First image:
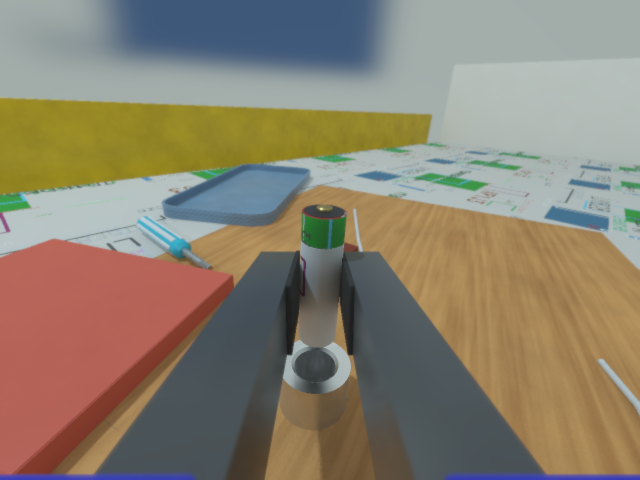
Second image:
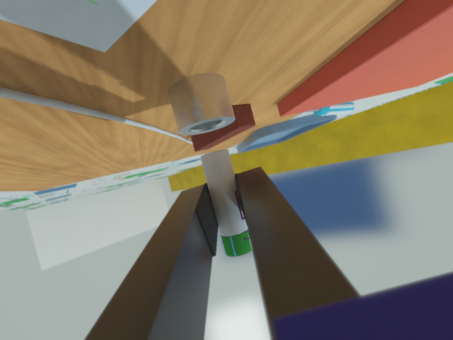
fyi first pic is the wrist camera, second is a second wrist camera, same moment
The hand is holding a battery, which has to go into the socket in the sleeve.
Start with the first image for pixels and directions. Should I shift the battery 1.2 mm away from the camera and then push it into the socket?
No. That move goes the wrong way. Move the battery 1.2 mm towards the camera. Then push it straight in.
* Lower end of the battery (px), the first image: x=316, y=334
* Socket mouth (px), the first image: x=315, y=362
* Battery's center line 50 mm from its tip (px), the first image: x=324, y=210
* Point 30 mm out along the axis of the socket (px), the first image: x=318, y=300
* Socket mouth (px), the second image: x=207, y=126
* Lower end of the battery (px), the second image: x=214, y=152
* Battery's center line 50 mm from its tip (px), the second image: x=239, y=250
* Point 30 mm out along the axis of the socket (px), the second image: x=222, y=186
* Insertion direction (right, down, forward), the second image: [-0.25, -0.97, -0.01]
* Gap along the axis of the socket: 13.1 mm
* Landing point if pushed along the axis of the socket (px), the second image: x=207, y=127
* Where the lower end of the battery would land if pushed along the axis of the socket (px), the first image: x=315, y=360

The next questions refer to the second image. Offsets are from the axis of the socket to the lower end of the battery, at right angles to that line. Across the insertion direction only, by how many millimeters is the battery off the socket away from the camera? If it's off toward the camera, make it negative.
+1.2 mm

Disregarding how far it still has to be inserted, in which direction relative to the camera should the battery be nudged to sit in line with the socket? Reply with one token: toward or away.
toward
